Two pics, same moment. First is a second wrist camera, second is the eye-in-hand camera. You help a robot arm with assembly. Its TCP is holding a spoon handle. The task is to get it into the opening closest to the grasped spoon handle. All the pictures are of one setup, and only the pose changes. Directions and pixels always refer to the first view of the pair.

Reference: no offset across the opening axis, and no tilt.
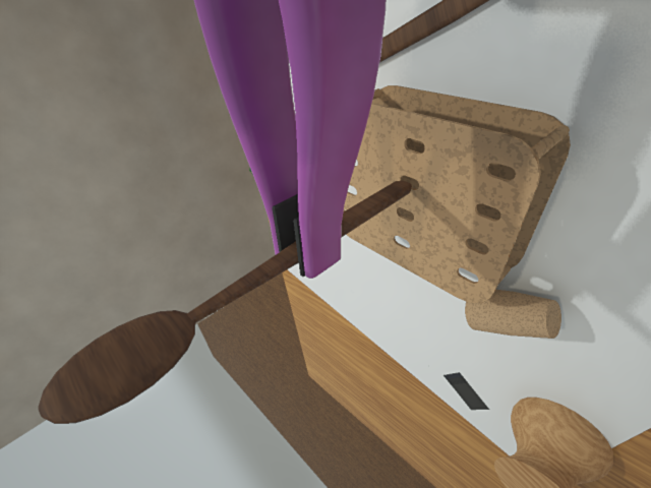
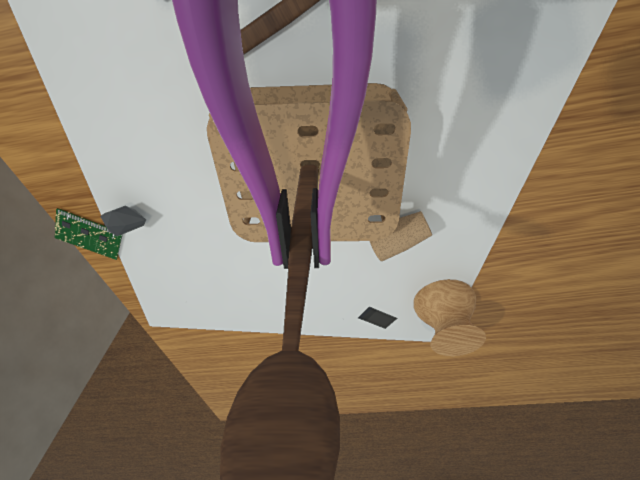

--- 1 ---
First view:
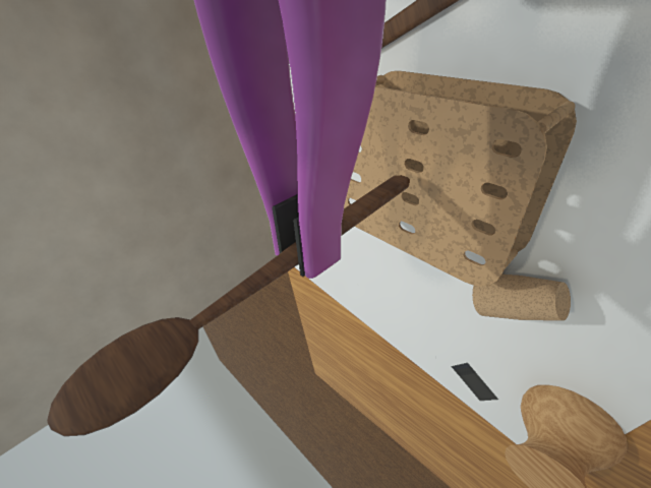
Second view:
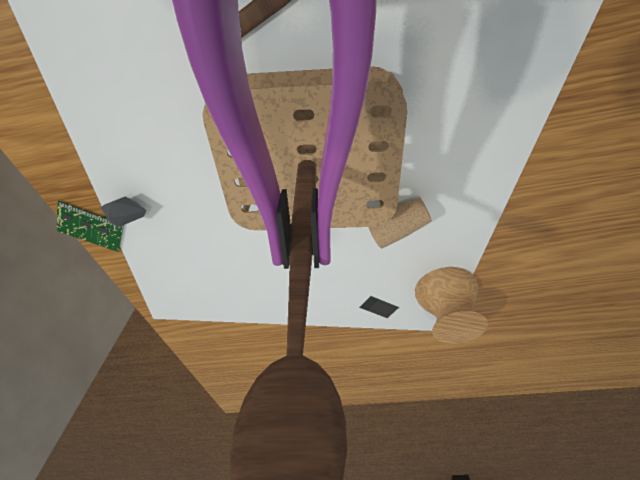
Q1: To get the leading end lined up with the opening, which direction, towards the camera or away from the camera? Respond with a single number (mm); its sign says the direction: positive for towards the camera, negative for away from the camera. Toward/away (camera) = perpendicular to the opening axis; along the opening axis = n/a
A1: 2.5

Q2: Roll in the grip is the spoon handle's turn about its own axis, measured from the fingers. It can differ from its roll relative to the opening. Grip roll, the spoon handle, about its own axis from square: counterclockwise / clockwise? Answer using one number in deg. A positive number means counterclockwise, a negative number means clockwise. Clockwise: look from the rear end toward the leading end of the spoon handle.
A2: 0

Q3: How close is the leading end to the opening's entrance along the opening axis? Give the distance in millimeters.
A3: 8.0 mm
